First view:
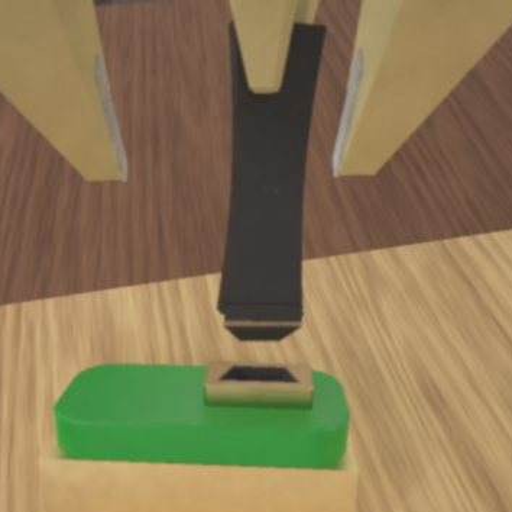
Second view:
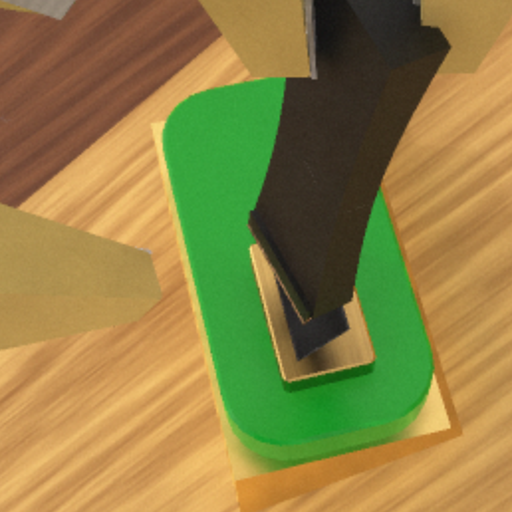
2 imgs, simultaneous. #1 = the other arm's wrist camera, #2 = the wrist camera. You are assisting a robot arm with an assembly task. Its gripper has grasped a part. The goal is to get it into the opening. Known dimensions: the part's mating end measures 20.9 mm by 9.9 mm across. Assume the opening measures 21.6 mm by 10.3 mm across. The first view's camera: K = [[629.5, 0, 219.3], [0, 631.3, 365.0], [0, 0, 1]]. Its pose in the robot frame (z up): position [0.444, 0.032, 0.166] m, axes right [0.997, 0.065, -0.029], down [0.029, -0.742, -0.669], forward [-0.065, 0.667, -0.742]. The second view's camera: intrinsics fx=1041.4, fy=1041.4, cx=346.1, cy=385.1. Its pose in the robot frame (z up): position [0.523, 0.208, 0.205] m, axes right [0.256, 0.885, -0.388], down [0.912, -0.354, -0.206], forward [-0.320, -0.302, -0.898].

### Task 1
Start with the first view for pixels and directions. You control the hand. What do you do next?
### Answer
Swing the part's back end 7° to the near side, pivoting on its tip. Turn it 14° clockwise, as seen from its back end. Shift the part 0.6 mm right and 2.6 mm to the far side. Then guide it straight in.
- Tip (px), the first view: (257, 339)
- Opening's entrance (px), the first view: (258, 373)
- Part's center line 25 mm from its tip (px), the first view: (263, 244)
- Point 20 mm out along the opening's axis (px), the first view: (260, 304)
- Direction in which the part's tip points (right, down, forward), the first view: [-0.04, 0.96, 0.27]
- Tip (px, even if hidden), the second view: (297, 275)
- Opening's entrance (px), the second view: (311, 300)
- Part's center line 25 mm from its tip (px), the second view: (314, 207)
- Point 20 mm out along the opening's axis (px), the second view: (312, 252)
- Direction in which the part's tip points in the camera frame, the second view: [-0.15, 0.33, 0.93]
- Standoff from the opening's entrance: 11.2 mm
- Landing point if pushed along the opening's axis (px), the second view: (297, 301)
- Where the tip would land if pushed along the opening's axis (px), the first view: (256, 377)
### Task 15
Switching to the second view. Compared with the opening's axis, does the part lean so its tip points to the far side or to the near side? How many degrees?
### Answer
0°
